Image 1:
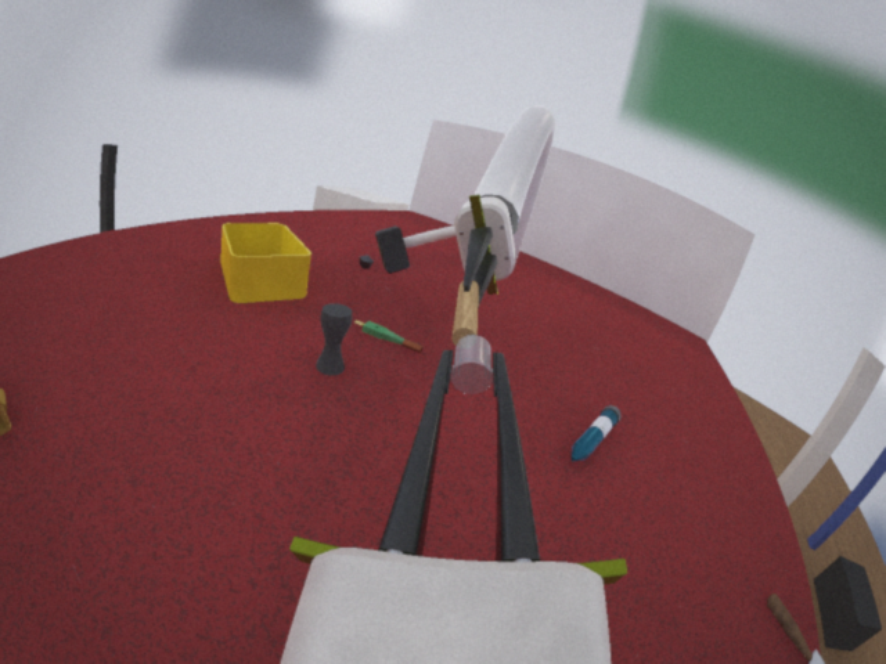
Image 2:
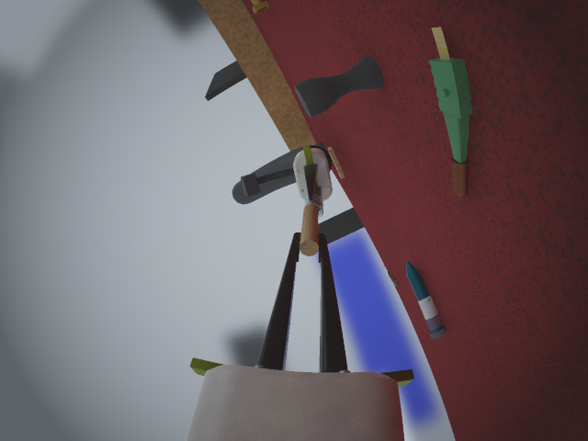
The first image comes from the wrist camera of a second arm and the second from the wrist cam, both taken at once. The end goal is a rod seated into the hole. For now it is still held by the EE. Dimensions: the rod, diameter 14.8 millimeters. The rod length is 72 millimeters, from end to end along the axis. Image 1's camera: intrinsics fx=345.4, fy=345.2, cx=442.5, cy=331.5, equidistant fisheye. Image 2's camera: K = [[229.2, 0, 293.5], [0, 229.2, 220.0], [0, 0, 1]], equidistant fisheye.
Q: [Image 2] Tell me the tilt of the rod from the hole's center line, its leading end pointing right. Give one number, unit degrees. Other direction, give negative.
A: 0

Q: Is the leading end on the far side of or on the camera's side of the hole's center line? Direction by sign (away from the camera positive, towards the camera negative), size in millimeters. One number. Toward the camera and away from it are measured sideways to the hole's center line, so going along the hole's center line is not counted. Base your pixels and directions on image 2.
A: -5.0

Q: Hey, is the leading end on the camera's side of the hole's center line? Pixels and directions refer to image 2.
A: Yes

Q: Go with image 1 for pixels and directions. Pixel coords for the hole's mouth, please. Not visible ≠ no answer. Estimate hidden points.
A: (473, 349)

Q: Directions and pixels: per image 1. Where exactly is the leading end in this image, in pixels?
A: (464, 338)

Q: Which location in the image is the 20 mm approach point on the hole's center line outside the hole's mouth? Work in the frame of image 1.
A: (474, 331)

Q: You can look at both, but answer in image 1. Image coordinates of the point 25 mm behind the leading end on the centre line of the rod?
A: (466, 317)

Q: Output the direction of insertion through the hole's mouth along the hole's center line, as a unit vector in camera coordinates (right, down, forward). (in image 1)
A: [-0.10, 0.53, -0.84]

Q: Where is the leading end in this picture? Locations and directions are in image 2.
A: (310, 210)

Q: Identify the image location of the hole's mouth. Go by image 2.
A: (314, 212)

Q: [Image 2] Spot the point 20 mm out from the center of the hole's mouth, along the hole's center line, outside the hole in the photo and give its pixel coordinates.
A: (314, 220)

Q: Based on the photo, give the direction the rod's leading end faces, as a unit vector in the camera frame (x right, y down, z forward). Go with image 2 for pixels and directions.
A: [0.08, -0.44, 0.89]

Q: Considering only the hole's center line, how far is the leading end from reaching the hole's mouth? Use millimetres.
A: 6.7 mm

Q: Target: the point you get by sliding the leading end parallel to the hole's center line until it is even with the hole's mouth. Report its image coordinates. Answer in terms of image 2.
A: (310, 207)

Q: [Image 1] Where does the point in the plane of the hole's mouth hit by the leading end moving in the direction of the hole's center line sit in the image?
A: (463, 344)
